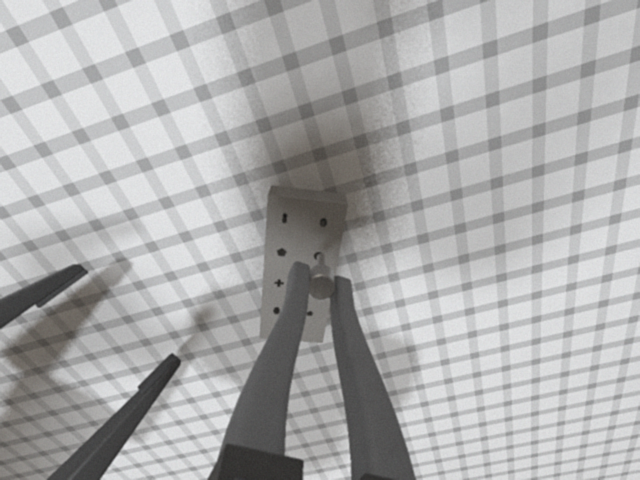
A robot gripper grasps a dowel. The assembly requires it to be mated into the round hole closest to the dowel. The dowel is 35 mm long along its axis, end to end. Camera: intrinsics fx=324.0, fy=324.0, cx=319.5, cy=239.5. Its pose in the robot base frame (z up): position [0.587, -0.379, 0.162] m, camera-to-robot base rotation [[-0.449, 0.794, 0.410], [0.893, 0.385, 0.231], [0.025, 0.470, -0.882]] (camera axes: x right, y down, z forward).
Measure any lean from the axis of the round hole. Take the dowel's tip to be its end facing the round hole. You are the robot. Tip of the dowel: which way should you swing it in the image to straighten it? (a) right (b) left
b
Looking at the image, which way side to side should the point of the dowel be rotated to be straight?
Left
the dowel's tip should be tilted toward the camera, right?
yes
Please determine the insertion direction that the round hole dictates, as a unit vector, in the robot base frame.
[0.00, 0.00, -1.00]
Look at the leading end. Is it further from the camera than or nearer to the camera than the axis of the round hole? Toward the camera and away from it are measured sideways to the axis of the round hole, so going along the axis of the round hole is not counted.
nearer
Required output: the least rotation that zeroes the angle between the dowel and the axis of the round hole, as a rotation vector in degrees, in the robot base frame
[-6, 8, 0]
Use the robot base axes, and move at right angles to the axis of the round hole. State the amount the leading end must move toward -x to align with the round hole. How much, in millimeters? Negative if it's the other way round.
-3.7
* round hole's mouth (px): [318, 256]
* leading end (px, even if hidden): [321, 257]
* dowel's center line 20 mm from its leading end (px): [321, 273]
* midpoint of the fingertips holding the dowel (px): [320, 275]
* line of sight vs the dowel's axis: 21°
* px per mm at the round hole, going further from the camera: 1.6
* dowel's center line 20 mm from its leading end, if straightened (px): [322, 279]
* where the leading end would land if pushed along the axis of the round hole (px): [320, 250]
